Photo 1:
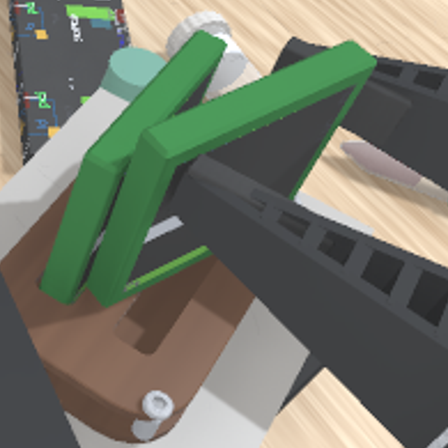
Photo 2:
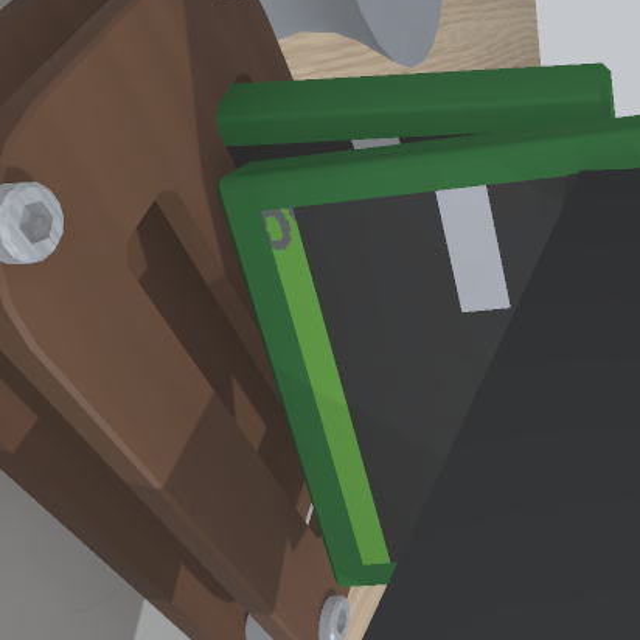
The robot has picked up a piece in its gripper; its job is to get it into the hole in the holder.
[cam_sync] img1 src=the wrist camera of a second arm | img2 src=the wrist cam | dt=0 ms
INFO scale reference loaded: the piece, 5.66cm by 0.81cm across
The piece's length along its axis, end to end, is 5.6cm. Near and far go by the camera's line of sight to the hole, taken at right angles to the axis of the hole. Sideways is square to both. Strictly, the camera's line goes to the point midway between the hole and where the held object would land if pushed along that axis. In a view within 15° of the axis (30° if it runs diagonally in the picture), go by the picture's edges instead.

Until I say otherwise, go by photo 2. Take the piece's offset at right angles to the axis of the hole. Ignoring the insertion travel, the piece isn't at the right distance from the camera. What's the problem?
It's too far from the camera.
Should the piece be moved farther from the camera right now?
No
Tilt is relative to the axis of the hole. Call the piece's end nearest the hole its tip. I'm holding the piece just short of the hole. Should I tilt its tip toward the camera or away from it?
Toward the camera.
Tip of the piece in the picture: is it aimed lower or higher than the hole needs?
lower
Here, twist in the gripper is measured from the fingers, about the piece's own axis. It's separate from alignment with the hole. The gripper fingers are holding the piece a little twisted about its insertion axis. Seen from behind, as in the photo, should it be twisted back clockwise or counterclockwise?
Counterclockwise
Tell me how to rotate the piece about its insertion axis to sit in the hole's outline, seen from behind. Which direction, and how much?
Counterclockwise, 24 degrees
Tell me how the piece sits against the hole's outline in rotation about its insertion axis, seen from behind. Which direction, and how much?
Clockwise, 24 degrees
